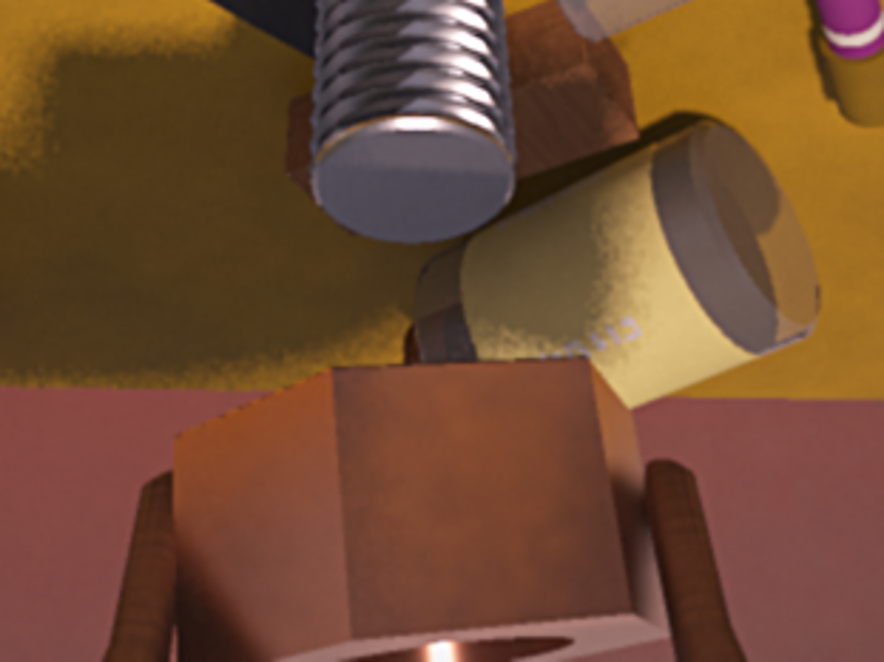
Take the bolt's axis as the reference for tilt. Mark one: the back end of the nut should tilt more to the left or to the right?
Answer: left

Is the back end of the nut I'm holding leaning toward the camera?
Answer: No.

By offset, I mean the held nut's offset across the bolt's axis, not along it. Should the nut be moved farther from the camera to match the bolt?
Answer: Yes

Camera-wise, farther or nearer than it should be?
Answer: Nearer

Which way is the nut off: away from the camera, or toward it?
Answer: toward
